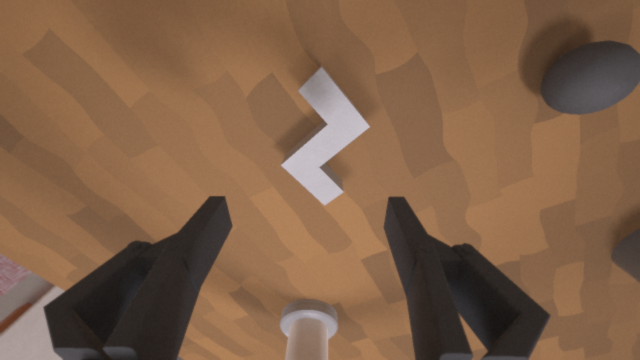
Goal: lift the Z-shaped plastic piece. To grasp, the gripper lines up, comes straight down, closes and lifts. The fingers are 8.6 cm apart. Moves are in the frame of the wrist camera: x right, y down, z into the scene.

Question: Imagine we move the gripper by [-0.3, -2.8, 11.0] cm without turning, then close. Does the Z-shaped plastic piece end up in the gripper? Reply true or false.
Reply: true

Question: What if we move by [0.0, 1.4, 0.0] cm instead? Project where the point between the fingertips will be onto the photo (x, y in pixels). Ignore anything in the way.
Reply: [306, 238]

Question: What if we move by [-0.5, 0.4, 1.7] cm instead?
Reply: [300, 214]

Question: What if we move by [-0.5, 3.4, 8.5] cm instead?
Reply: [306, 237]

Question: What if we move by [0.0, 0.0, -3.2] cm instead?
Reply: [302, 223]
